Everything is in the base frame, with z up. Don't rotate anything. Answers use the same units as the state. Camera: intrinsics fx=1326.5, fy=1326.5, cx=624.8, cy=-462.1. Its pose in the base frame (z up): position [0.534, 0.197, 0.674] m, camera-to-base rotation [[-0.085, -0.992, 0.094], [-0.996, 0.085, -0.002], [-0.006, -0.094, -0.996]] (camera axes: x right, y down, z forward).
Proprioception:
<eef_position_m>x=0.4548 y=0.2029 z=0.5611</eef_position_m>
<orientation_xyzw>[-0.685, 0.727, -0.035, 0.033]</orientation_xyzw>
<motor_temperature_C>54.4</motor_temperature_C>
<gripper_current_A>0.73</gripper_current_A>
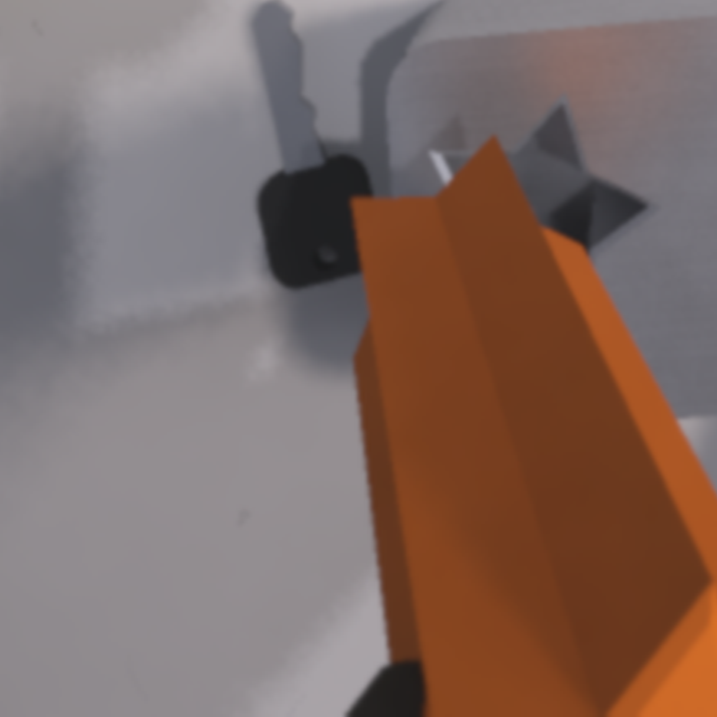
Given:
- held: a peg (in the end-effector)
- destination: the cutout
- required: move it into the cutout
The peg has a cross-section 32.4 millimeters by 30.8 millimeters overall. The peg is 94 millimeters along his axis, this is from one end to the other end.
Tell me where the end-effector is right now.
x=0.4548 y=0.2029 z=0.5611

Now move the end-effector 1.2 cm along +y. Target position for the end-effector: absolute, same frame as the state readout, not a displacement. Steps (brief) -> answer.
Now at x=0.4548 y=0.2029 z=0.5611
Move by x=0.0000 y=0.0120 z=0.0000
x: 0.4548 + 0.0000 = 0.4548
y: 0.2029 + 0.0120 = 0.2149
z: 0.5611 + 0.0000 = 0.5611
Answer: x=0.4548 y=0.2149 z=0.5611
